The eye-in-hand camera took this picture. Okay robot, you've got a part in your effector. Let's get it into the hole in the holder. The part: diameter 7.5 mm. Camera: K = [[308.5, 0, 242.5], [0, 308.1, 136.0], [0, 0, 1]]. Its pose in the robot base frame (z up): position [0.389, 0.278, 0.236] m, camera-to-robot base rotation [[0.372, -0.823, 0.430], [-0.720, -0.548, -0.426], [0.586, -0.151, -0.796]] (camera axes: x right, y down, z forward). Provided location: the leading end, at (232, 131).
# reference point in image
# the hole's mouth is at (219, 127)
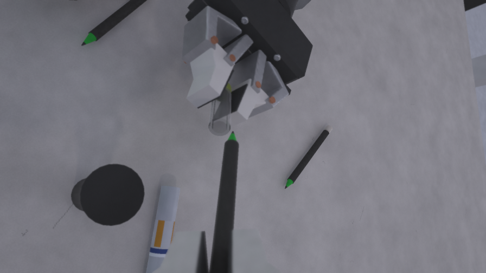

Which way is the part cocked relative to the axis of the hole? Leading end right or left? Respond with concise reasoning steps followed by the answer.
Leading end at (232, 131)
50 mm back along its center line: (226, 206)
If it were straight, that would be at (232, 202)
The difference has a component of 5.7 px left
At about 2.41 px/mm, that's 5.7 / 2.41 = 2.4 mm
Its rear end leans asin(2.4 / 50) = 3° that way, so its leading end points right
So: right
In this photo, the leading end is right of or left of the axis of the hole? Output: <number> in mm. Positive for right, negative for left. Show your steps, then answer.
Leading end at (232, 131), hole at (219, 127)
Gap along the axis ≈ 0.6 mm
Pushed straight in, it lands at (232, 130)
Its miss has a component of 13.6 px right
Scale that way ≈ 1.85 px/mm
Offset = 13.6 / 1.85 = 7.4 mm
So: 7.4
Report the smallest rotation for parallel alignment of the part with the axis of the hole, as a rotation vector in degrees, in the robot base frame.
[0, 4, 0]
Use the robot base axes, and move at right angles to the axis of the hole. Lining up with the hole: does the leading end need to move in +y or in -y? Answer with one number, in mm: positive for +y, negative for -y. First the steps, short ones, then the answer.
Move right ≈ -7.3 mm, along [0.36, -0.76, 0.53]
Move away from the camera ≈ -2.1 mm, along [-0.43, -0.64, -0.63]
y: -7.3 × -0.76 + -2.1 × -0.64 = 6.9 mm
So: 6.9
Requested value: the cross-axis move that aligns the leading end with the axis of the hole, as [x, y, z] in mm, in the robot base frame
[-1.7, 6.9, -2.6]
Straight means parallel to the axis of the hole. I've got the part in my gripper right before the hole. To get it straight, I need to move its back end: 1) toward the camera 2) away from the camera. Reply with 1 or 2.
1
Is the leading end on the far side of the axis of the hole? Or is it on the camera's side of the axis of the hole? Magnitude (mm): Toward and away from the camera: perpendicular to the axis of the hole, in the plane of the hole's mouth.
far side, 2.1 mm
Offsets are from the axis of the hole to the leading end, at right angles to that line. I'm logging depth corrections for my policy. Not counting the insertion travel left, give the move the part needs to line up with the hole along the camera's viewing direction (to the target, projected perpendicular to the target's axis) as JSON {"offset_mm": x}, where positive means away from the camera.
{"offset_mm": -2.1}
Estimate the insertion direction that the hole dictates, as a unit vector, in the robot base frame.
[0.83, 0.00, -0.56]
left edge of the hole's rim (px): (211, 126)
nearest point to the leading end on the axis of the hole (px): (219, 127)
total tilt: 4 deg
